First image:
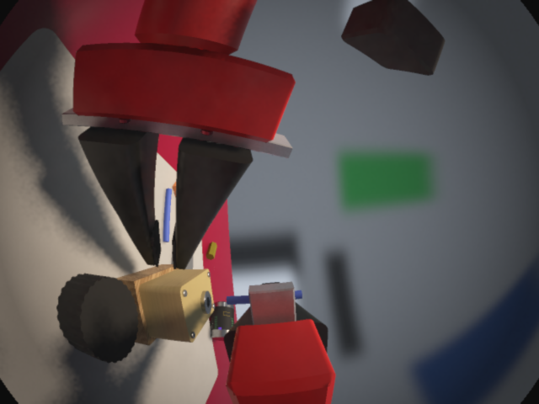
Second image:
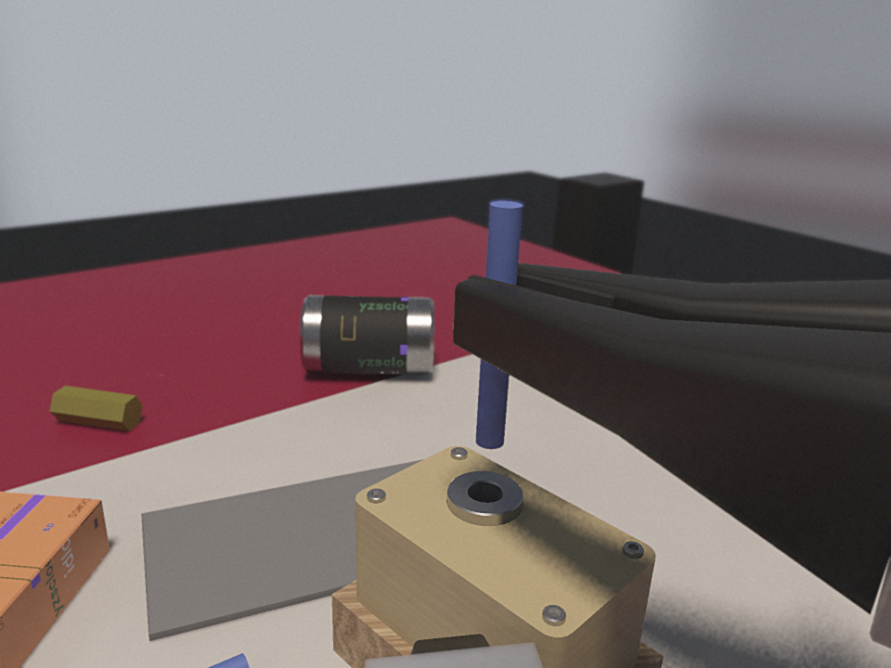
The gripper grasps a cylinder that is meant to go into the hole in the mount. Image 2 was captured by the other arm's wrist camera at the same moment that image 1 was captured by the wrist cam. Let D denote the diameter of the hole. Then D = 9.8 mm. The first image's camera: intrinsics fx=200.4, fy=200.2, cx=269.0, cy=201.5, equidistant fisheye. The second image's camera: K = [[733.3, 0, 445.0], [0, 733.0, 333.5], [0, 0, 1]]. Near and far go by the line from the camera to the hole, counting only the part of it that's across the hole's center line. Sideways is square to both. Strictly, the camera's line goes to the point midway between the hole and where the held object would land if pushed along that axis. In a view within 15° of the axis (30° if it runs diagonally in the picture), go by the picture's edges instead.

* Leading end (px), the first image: (227, 300)
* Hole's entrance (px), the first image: (208, 302)
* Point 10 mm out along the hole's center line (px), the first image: (219, 302)
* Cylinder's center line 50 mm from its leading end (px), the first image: (286, 296)
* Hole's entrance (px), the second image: (485, 491)
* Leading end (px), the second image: (489, 441)
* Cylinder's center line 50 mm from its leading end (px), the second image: (502, 258)
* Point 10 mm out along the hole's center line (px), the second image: (487, 460)
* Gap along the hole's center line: 18 mm
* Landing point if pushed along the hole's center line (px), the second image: (485, 498)
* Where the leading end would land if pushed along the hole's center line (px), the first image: (207, 300)

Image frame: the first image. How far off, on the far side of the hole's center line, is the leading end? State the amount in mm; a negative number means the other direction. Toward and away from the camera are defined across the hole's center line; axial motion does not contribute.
-3

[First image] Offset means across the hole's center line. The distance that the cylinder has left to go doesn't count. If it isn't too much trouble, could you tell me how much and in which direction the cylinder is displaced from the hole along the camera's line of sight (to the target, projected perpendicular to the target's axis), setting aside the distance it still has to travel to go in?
3 mm toward the camera

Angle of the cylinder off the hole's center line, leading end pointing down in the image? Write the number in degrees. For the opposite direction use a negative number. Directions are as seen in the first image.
0
